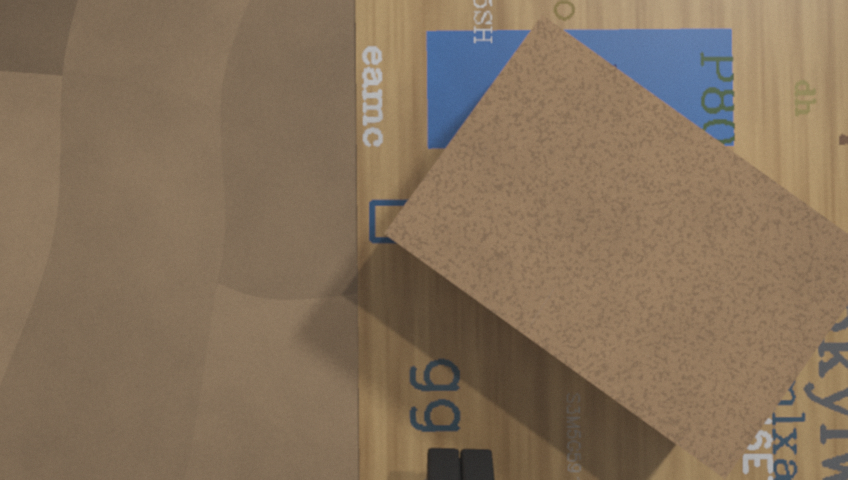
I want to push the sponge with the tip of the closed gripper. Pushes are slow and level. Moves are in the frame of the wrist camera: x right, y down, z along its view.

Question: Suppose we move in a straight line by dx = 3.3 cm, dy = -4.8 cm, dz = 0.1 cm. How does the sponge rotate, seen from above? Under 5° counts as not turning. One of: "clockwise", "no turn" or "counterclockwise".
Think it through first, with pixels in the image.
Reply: The push goes from (457, 474) to (599, 266).
In the image, it goes mostly up.
The center of mass is at (614, 246).
The push's line passes through the center of mass.
Pushing up, through the center of mass, slides it with almost no turn.
Answer: no turn
